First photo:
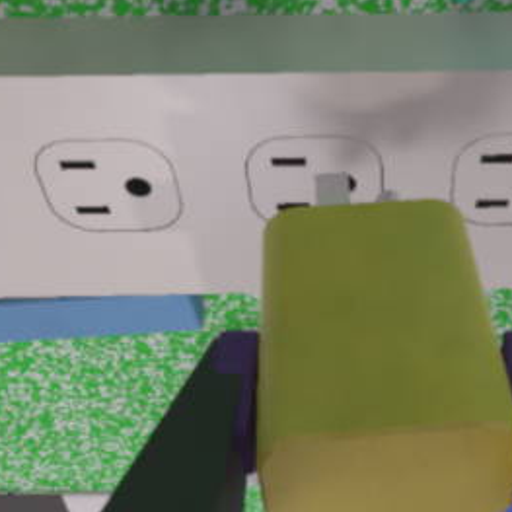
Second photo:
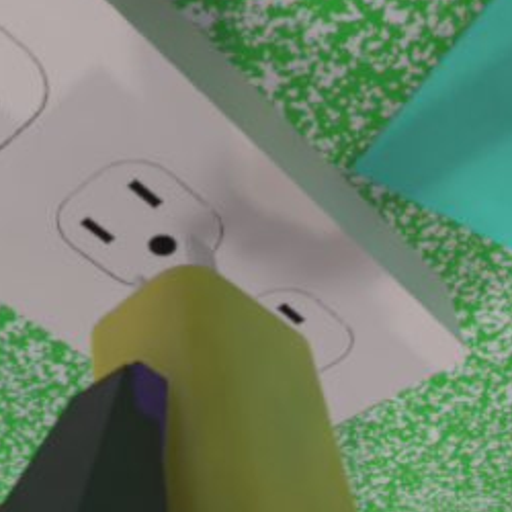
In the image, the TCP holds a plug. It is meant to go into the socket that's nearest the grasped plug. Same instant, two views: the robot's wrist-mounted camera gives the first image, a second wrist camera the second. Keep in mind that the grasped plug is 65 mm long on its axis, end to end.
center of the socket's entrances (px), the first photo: (315, 184)
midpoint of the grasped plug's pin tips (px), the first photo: (358, 199)
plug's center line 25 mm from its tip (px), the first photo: (368, 287)
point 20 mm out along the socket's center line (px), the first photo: (311, 253)
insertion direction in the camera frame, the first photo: [-0.02, -0.71, 0.71]
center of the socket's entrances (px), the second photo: (140, 228)
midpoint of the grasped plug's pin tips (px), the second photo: (192, 277)
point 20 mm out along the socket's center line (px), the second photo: (137, 303)
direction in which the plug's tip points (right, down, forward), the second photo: [-0.14, -0.72, 0.68]
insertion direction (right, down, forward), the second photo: [-0.03, -0.73, 0.69]
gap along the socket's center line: 9.8 mm
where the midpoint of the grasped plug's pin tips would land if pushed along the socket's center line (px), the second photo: (191, 242)
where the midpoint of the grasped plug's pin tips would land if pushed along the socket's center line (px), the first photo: (358, 167)
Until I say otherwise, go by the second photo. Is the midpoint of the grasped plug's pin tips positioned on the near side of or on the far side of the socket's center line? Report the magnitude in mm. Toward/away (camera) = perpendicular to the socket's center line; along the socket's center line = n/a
far side, 3.1 mm
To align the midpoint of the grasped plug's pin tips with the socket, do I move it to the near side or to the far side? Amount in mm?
near side, 3.1 mm
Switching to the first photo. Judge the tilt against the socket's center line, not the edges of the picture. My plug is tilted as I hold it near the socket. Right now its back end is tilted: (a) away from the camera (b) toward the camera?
b
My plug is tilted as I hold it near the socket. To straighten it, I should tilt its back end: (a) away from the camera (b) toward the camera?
a
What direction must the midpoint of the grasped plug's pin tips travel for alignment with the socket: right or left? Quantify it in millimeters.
left, 8.8 mm
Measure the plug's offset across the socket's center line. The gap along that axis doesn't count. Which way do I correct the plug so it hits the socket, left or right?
left
